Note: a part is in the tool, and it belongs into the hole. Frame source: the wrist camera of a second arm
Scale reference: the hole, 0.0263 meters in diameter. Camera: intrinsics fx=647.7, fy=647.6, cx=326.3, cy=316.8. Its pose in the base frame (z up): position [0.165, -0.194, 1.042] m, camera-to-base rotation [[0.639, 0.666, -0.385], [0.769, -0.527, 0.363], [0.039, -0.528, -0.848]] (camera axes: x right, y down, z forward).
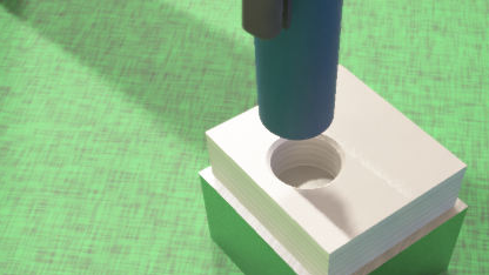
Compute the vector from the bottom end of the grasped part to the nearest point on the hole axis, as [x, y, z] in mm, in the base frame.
[4.7, 0.8, 0.0]
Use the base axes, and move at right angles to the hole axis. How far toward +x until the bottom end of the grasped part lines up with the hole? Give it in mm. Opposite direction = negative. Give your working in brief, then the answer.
Move to the right ≈ 3.5 mm, along [0.63, 0.78, 0.00]
Move further from the camera ≈ -3.2 mm, along [-0.78, 0.63, 0.00]
x: 3.5 × 0.63 + -3.2 × -0.78 = 4.7 mm
Answer: 4.7
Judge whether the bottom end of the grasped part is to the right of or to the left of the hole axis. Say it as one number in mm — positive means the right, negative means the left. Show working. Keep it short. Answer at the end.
Leading end at [296, 114], hole at [306, 159]
Gap along the axis ≈ 17.8 mm
Pushed straight in, it lands at [296, 152]
Its miss has a component of 9.7 px to the left
Scale that way ≈ 2.73 px/mm
Offset = 9.7 / 2.73 = 3.6 mm
Answer: -3.6
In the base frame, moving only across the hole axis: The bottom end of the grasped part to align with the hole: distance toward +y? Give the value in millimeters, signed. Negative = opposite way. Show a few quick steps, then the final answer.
Move to the right ≈ 3.5 mm, along [0.63, 0.78, 0.00]
Move further from the camera ≈ -3.2 mm, along [-0.78, 0.63, 0.00]
y: 3.5 × 0.78 + -3.2 × 0.63 = 0.7 mm
Answer: 0.7
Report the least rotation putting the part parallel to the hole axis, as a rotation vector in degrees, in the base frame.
[-2, -4, 0]
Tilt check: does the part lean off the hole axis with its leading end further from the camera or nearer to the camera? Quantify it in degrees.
further, 5 deg
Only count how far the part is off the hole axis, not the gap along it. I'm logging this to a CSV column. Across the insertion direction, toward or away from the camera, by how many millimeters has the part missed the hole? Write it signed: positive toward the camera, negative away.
-3.2
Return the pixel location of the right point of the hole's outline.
[341, 159]
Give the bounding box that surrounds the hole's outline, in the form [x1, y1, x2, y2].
[269, 134, 341, 185]
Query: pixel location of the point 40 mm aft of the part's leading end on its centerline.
[297, 12]
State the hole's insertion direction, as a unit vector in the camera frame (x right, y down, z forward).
[-0.04, 0.53, 0.85]
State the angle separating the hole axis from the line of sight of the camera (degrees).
46 deg
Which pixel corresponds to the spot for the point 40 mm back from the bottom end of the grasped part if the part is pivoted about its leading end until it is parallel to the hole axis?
[296, 5]
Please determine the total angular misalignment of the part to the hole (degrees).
5 deg
